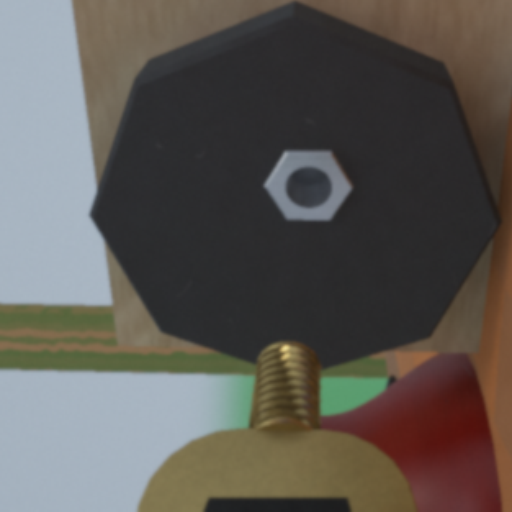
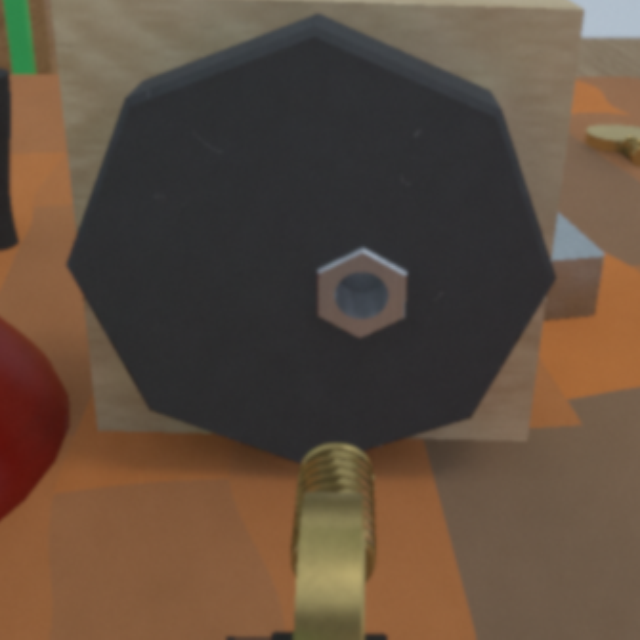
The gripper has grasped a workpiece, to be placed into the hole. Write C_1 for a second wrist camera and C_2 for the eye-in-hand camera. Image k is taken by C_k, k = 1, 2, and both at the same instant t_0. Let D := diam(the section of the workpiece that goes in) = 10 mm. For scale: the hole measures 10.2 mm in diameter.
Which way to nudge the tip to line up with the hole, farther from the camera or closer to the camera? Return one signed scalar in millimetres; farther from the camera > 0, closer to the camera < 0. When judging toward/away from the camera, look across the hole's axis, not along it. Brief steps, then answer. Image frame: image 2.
Image 2: tip at [336, 471], hole at [361, 295]
Image 1: tip at [288, 365], hole at [308, 187]
Let g be the gap along the axis, d the offset away from image 2's camera, and s the offset to the right in image 2
s ≈ -3.5 mm
In image 2 it looks 22.6 mm out along the axis: 0.5 g + 0.87 d + 0.02 s = 22.6
In image 1 it looks -1.7 mm across the axis (right is positive): 1.0 d - 0.06 s = -1.7
Solving: g = 48.7 mm, d = -1.9 mm
=> +1.9
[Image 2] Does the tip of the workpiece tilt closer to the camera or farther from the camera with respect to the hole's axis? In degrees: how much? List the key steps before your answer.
Tip at [336, 471]
20 mm back along its center line: [331, 604]
If it were straight, that would be at [331, 604]
The difference has a component of 0.2 px farther from the camera
At about 6.9 px/mm, that's 0.2 / 6.9 = 0.0 mm
Its rear end leans asin(0.0 / 20) = 0° that way
=> 0 degrees
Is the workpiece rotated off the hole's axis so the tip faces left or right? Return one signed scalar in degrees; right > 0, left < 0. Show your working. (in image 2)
Tip at [336, 471]
20 mm back along its center line: [331, 604]
If it were straight, that would be at [331, 604]
The difference has a component of 0.0 px right
At about 9.38 px/mm, that's 0.0 / 9.38 = 0.0 mm
Its rear end leans asin(0.0 / 20) = 0° that way
=> 0
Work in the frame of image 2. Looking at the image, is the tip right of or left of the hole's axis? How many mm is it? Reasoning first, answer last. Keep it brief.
Tip at [336, 471], hole at [361, 295]
Gap along the axis ≈ 48.8 mm
Pushed straight in, it lands at [343, 286]
Its miss has a component of 18.5 px left
Scale that way ≈ 5.32 px/mm
Offset = 18.5 / 5.32 = 3.5 mm
=> Left, 3.5 mm
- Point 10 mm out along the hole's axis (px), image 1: [307, 211]
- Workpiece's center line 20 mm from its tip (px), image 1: [280, 482]
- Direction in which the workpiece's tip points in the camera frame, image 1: [0.03, -0.39, 0.92]
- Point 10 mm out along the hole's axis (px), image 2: [361, 324]
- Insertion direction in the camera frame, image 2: [0.00, -0.36, 0.93]
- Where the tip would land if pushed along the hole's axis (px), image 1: [300, 201]
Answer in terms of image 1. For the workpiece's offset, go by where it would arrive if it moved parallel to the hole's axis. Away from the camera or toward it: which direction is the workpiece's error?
Away from the camera.
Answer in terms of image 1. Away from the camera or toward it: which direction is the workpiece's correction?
Toward the camera.
